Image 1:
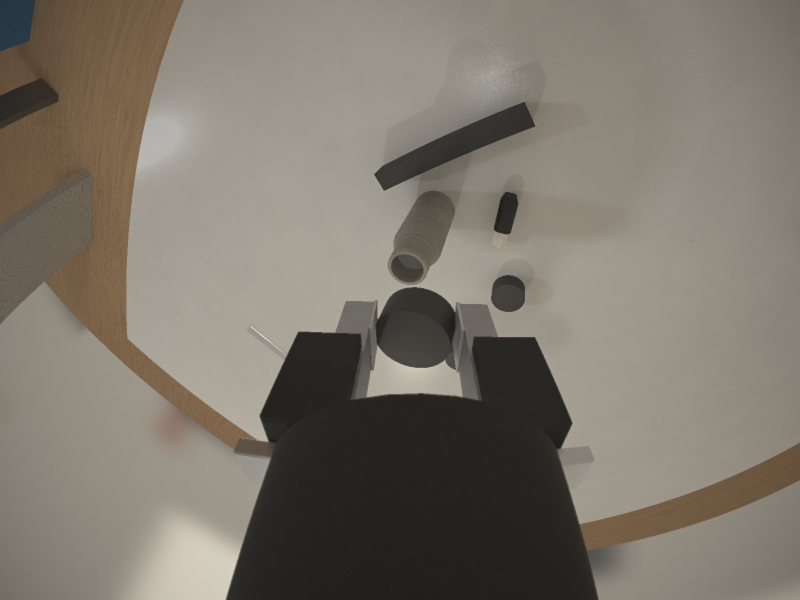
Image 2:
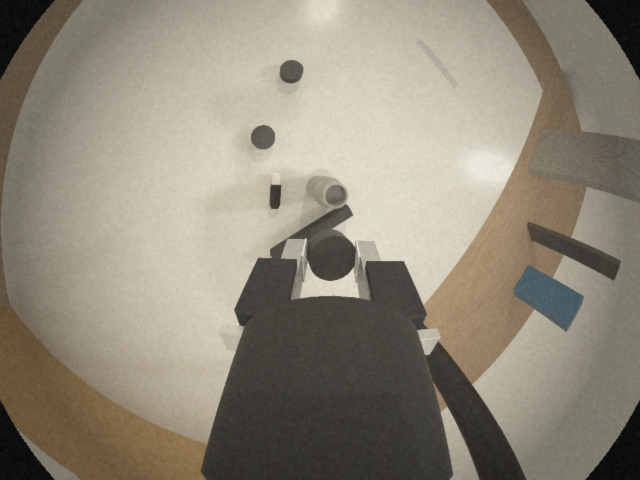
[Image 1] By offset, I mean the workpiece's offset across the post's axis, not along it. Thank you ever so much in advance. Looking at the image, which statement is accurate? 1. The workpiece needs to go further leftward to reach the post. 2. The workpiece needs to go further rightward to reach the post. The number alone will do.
1
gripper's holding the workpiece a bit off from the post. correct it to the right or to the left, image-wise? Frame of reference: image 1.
to the left
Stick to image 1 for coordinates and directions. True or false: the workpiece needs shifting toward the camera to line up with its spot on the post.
False
